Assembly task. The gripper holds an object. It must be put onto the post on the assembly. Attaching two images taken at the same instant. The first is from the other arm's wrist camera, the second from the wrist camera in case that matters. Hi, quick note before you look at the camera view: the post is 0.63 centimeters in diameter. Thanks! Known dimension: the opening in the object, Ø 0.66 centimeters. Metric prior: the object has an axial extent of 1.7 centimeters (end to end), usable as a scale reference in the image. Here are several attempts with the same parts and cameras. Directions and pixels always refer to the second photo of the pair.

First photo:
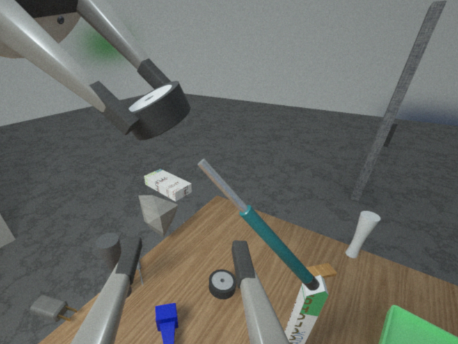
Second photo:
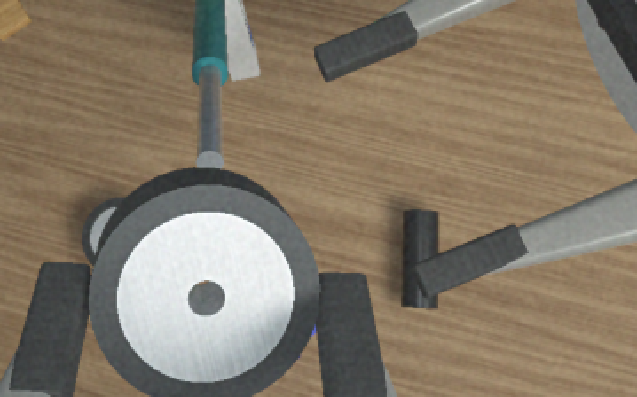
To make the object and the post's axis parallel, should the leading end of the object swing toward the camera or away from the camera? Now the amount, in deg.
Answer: 20 deg toward

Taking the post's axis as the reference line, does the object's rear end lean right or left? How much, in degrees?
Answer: 5 deg right

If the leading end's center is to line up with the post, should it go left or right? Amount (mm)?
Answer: 2.0 mm right
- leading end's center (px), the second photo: [199, 268]

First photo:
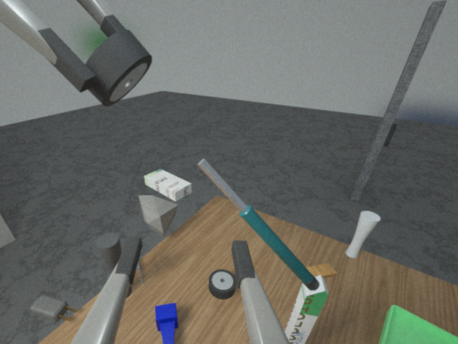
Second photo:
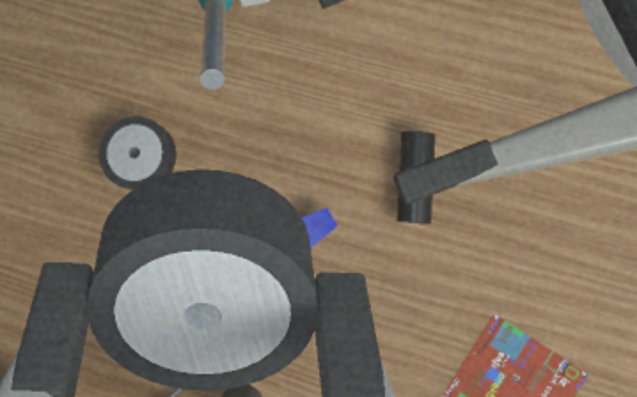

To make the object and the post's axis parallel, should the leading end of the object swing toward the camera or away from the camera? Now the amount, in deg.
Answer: 0 deg

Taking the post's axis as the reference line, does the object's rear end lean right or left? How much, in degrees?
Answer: 0 deg

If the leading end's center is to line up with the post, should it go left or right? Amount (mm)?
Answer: 0.0 mm
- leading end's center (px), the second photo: [205, 250]
